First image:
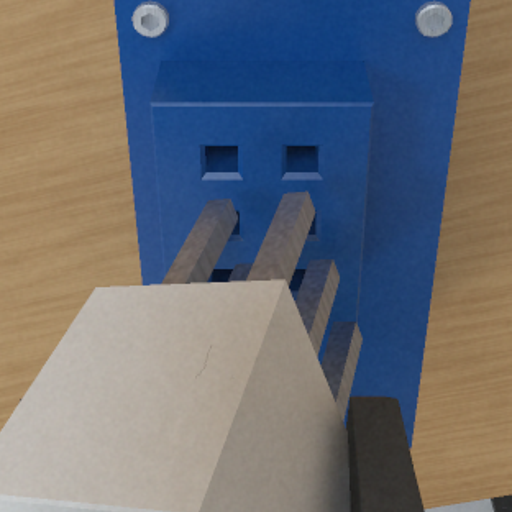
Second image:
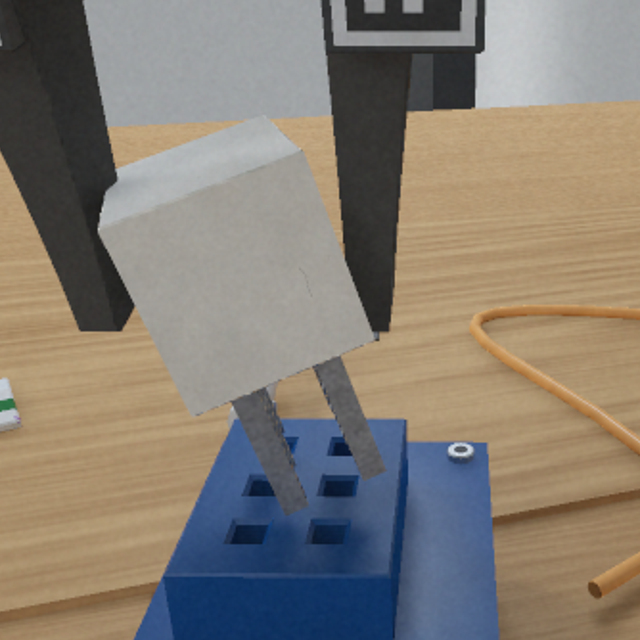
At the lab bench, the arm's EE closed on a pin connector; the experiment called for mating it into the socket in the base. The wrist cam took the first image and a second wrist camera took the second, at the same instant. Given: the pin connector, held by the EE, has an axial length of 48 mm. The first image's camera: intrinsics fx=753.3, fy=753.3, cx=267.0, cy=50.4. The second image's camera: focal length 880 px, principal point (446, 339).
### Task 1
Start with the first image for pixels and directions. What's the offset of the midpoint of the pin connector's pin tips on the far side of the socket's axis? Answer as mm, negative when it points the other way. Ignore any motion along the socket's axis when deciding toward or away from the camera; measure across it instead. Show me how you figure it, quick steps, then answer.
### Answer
The first image: tip at (286, 270), socket at (262, 225)
The second image: tip at (319, 449), socket at (301, 485)
Let g be the gap along the axis, d the offset away from the first image's camera, and s the offset to the right in the first image
s ≈ 3.6 mm
In the first image it looks 6.4 mm out along the axis: 0.64 g + 0.77 d - 0.02 s = 6.4
In the second image it looks 5.2 mm out along the axis: 0.83 g - 0.55 d - 0.11 s = 5.2
Solving: g = 7.9 mm, d = 1.8 mm
Answer: 1.8
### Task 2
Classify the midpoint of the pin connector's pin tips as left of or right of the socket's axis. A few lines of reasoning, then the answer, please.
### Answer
Tip at (286, 270), socket at (262, 225)
Gap along the axis ≈ 7.9 mm
Pushed straight in, it lands at (285, 234)
Its miss has a component of 23.3 px right
Scale that way ≈ 6.41 px/mm
Offset = 23.3 / 6.41 = 3.6 mm
Answer: right
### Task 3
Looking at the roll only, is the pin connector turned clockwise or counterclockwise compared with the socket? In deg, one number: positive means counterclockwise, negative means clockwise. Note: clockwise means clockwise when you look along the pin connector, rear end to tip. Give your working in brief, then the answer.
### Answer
Across its tip, its midline runs from (239, 273) to (336, 268)
Matched to the socket, that would run from (236, 260) to (338, 282)
So it's rolled about 19° counterclockwise
Answer: 19
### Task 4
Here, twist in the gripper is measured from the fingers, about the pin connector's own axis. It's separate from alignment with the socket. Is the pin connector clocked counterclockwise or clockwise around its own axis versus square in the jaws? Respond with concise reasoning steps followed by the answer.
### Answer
Across its tip, its midline runs from (239, 273) to (336, 268)
Square in the fingers, that would run from (236, 259) to (338, 282)
So it's rolled about 19° counterclockwise
Answer: counterclockwise
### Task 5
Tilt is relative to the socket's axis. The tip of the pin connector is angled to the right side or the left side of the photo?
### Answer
It is angled to the right side.
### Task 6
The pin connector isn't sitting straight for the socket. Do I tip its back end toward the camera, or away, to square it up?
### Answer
Toward
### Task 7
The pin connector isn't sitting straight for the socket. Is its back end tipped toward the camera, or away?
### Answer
Away
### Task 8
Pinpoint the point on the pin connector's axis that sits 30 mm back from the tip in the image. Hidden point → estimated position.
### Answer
(216, 457)
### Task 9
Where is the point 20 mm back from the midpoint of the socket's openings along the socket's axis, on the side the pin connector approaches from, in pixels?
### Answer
(261, 325)
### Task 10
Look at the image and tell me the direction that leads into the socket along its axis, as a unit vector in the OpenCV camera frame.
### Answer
[0.00, -0.45, 0.89]
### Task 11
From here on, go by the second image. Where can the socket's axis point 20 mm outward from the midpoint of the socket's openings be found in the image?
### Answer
(292, 376)
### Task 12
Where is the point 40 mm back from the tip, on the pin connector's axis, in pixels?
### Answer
(217, 216)
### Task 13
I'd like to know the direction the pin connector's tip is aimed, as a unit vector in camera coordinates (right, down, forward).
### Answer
[0.29, 0.86, 0.43]
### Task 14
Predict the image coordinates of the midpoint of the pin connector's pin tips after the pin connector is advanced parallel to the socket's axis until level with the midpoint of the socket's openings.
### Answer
(322, 491)
